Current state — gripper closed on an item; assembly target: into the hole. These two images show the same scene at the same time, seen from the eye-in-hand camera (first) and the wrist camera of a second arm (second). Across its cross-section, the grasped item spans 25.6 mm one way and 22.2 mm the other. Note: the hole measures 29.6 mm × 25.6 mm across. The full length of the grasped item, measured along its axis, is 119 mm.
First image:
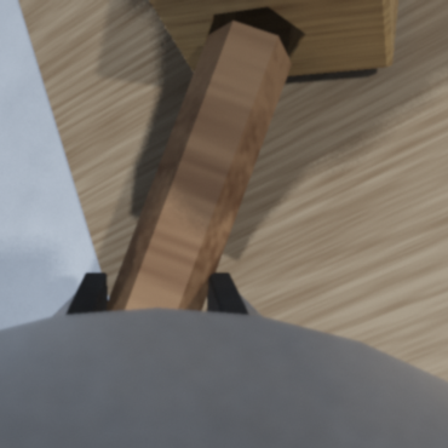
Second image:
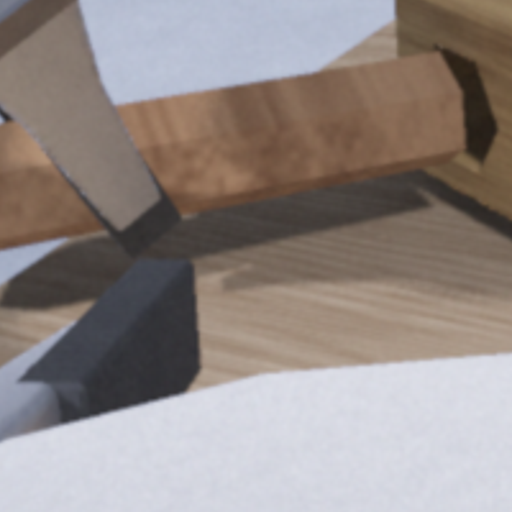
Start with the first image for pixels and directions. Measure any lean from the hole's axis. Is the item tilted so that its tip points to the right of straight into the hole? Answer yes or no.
yes

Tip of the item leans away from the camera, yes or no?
No

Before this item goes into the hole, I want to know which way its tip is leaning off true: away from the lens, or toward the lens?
Toward the lens

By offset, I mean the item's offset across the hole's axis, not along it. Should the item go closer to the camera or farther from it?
Farther

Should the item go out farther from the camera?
Yes

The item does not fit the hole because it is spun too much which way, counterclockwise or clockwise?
clockwise

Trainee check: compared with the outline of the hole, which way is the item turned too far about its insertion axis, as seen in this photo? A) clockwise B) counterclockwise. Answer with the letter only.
A
